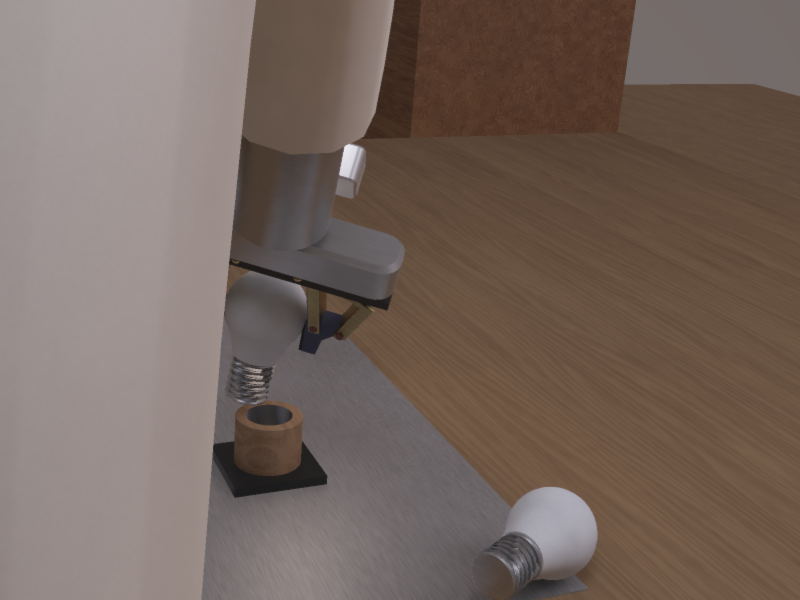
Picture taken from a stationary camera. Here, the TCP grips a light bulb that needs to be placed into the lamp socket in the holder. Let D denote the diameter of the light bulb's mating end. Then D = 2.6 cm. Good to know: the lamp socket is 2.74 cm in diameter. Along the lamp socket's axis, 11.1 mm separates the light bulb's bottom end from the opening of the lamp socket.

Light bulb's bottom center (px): (245, 395)
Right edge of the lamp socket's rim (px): (292, 415)
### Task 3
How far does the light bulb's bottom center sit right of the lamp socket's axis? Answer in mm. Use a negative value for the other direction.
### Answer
-14.1
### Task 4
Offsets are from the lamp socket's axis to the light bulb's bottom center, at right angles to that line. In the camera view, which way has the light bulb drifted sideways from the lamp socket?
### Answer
To the left
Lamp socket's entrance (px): (269, 414)
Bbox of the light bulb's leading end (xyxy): [225, 385, 265, 405]
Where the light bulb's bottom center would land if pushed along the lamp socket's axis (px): (245, 412)
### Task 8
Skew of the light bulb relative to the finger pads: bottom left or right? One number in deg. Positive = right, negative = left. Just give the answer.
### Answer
0
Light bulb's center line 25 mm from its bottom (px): (254, 357)
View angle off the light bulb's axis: 63 degrees
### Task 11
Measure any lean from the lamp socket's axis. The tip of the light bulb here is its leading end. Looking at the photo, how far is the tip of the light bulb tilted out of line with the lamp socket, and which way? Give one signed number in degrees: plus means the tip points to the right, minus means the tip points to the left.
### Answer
-11°
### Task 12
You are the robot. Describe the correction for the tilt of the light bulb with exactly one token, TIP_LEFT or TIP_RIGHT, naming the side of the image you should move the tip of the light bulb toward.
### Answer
TIP_RIGHT
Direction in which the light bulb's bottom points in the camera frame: [-0.26, 0.90, 0.34]
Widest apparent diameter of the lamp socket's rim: 47 px
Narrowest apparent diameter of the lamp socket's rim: 21 px
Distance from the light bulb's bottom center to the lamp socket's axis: 14.3 mm
